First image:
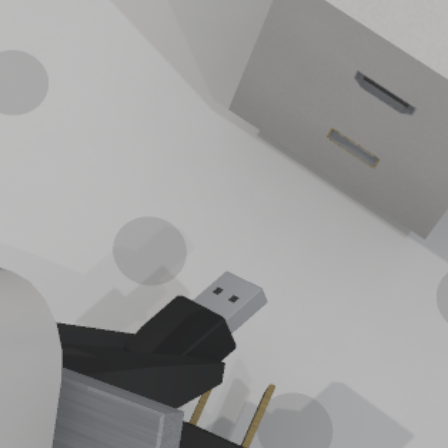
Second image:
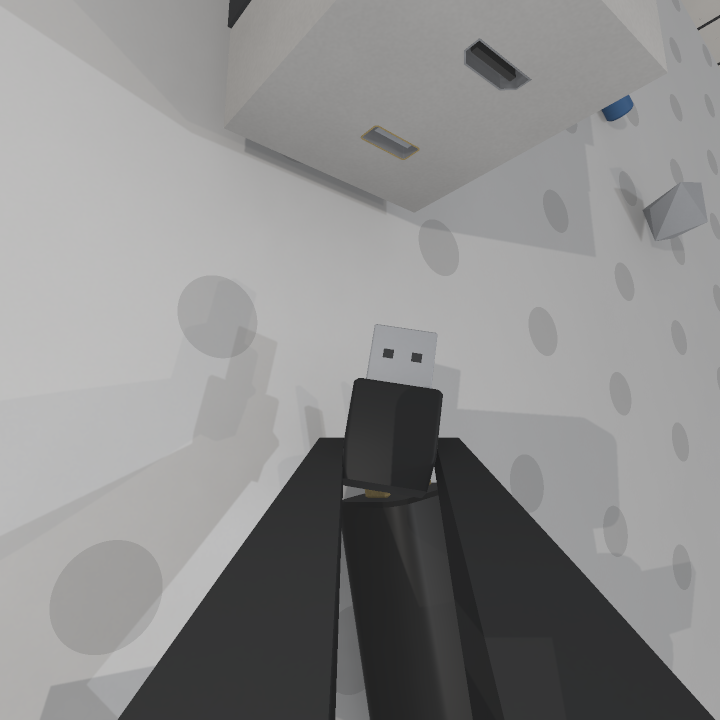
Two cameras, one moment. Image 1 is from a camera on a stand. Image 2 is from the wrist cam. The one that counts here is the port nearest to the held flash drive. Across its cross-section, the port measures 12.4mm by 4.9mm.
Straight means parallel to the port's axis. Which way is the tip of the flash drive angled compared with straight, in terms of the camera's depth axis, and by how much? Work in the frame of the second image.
Away from the camera, 8°

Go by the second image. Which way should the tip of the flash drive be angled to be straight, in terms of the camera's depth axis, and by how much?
Toward the camera, 8°

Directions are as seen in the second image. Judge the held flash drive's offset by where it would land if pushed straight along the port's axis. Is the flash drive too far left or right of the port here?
right

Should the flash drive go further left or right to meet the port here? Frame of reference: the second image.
left

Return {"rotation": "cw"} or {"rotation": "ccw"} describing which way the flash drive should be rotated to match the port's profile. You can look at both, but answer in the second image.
{"rotation": "cw"}

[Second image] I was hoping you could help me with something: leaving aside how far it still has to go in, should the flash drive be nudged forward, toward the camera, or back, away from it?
back

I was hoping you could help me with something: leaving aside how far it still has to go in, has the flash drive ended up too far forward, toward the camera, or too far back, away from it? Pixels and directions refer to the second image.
forward

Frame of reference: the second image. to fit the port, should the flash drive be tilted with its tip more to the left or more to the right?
left

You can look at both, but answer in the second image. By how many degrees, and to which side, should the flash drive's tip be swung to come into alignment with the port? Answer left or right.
8 degrees, left
